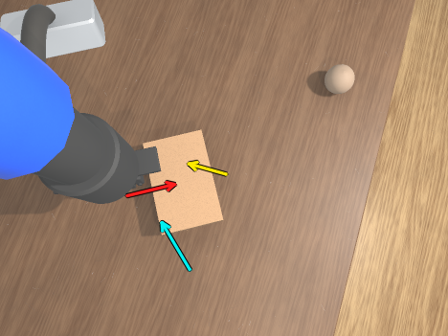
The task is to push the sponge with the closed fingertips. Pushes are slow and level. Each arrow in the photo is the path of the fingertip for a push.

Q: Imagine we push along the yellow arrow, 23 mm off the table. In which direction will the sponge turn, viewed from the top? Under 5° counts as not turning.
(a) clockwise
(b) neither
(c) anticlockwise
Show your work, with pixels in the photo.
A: The push goes from (226, 174) to (189, 163).
In the photo, it goes mostly left.
The center of mass is at (183, 182).
The push's line passes above the center of mass.
Pushing left, above the center of mass, turns it counterclockwise.
Answer: c
